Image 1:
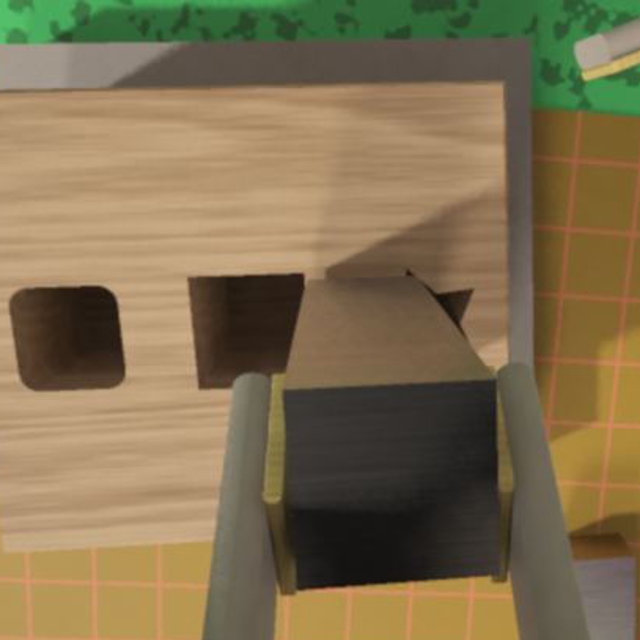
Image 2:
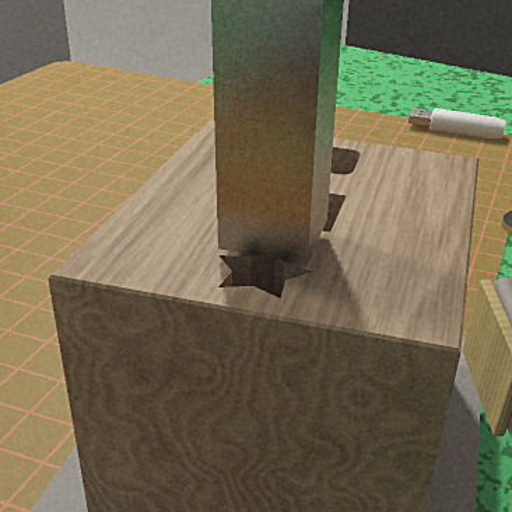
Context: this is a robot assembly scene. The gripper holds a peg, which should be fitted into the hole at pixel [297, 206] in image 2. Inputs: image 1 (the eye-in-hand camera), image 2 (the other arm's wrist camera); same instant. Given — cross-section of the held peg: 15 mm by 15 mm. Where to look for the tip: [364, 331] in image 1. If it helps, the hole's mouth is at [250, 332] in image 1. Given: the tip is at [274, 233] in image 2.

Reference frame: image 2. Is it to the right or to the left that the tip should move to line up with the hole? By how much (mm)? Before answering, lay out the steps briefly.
Tip at [274, 233], hole at [297, 206]
Gap along the axis ≈ 2.2 mm
Pushed straight in, it lands at [274, 245]
Its miss has a component of 21.0 px to the left
Scale that way ≈ 5.56 px/mm
Offset = 21.0 / 5.56 = 3.8 mm
Final answer: right, 3.8 mm
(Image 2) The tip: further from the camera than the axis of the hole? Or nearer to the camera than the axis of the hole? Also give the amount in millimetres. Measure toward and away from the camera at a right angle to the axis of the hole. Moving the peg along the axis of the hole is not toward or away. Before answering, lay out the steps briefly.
Tip at [274, 233], hole at [297, 206]
Gap along the axis ≈ 2.2 mm
Pushed straight in, it lands at [274, 245]
Its miss has a component of 39.8 px nearer to the camera
Scale that way ≈ 2.57 px/mm
Offset = 39.8 / 2.57 = 15.5 mm
Final answer: nearer, 15.5 mm
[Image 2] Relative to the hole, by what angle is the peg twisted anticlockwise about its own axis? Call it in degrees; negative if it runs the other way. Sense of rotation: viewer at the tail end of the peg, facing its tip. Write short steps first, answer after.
Across its tip, its midline runs from [232, 226] to [317, 240]
Matched to the hole, that would run from [232, 226] to [317, 240]
So it's rolled about 0°
Final answer: 0
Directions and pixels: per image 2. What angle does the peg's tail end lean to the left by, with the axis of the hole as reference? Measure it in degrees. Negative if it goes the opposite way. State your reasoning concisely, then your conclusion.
Tip at [274, 233]
30 mm back along its center line: [279, 51]
If it were straight, that would be at [281, 49]
The difference has a component of 2.1 px to the left
At about 6.92 px/mm, that's 2.1 / 6.92 = 0.3 mm
Its tail end leans asin(0.3 / 30) = 1° that way, so its tip points to the right
Final answer: 1
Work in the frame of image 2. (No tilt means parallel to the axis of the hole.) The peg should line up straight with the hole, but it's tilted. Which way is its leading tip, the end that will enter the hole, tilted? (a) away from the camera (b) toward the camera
a
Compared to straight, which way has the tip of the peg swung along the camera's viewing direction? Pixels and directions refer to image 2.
Away from the camera
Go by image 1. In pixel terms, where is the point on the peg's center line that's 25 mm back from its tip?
[371, 365]
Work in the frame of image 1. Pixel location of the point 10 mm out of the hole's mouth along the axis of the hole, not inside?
[241, 344]
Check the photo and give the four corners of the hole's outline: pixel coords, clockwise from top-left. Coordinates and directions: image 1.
[187, 276], [304, 272], [312, 385], [198, 390]
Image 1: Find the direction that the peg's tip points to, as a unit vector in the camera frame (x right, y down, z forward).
[-0.14, -0.26, 0.96]
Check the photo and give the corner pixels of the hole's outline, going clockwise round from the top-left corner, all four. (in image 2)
[267, 183], [346, 195], [330, 232], [244, 218]
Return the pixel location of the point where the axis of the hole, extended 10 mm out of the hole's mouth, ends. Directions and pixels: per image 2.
[300, 155]
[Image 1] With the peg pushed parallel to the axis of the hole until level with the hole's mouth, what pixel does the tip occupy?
[364, 329]
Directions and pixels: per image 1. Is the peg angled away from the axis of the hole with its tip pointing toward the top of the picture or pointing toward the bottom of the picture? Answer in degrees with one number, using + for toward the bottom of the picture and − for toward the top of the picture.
0
